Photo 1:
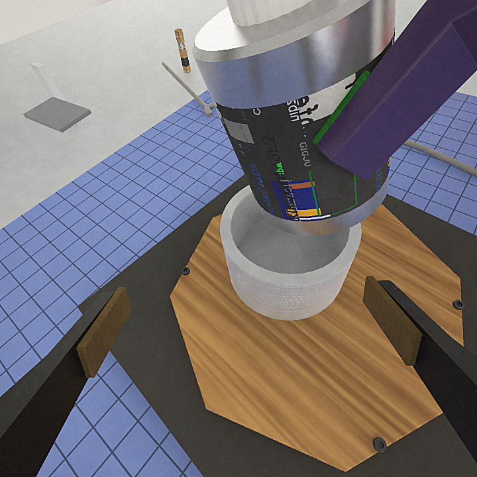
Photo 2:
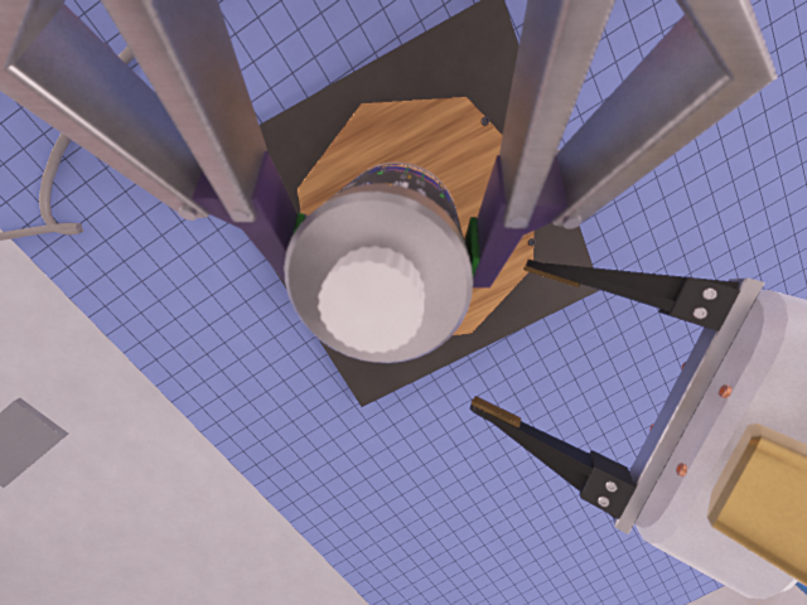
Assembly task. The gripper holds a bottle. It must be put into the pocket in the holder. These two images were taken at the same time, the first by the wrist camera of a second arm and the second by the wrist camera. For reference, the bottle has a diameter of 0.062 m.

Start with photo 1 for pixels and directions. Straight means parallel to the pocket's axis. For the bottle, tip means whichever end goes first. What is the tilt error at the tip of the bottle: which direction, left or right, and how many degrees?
Right, 16°
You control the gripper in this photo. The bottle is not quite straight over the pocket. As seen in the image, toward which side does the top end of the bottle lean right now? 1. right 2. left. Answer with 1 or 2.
2
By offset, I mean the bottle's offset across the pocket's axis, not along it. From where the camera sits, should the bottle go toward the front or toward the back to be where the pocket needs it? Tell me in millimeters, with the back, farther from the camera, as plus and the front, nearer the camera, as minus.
-9.2 mm
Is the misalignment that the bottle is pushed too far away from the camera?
Yes
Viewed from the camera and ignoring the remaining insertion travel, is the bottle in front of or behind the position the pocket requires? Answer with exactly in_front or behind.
behind
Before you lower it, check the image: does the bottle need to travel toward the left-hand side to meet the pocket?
Yes
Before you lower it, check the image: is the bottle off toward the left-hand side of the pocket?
No
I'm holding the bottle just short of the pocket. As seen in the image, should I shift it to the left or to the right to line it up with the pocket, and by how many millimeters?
To the left, 13.2 mm
